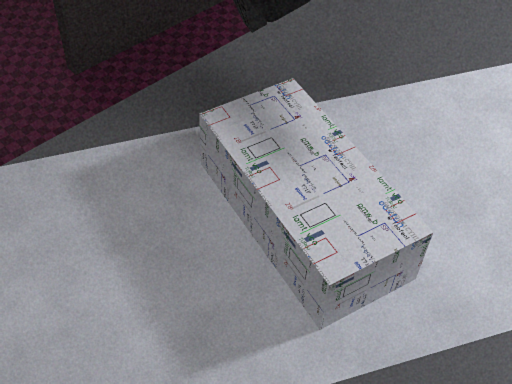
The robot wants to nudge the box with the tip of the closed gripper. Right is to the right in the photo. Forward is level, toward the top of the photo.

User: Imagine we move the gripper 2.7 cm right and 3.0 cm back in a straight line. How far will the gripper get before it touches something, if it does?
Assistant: All the way
